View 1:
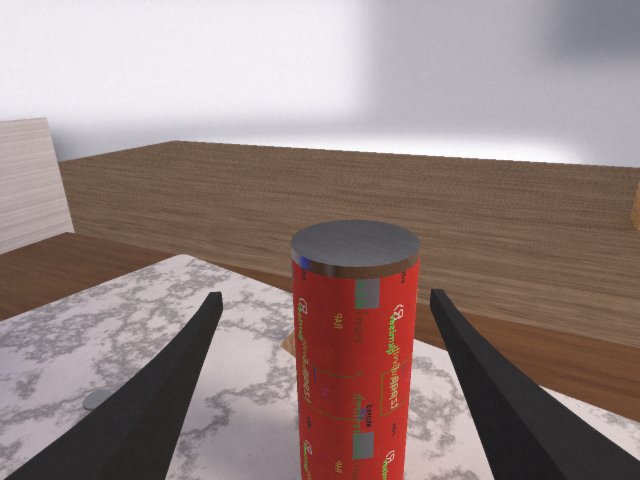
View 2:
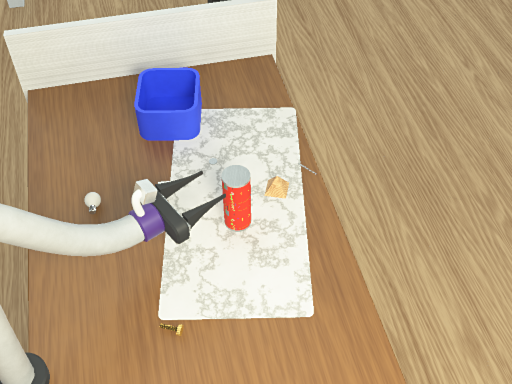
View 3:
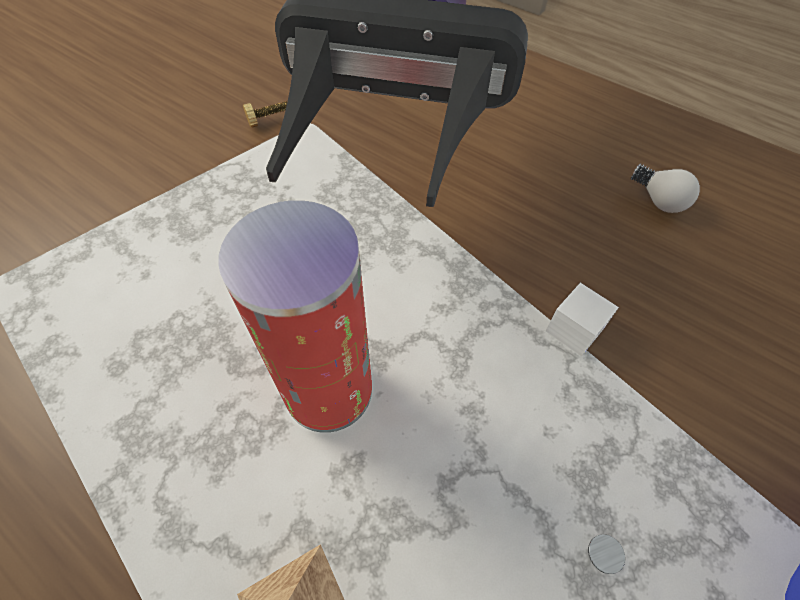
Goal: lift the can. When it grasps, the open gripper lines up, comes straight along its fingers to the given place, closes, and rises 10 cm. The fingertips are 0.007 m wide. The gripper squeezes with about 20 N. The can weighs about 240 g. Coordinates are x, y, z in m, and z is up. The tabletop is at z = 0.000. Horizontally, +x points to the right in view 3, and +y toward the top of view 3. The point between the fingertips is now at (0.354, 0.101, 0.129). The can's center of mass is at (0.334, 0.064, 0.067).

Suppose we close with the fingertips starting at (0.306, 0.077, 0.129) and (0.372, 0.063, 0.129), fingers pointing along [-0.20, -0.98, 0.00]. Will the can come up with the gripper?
Yes
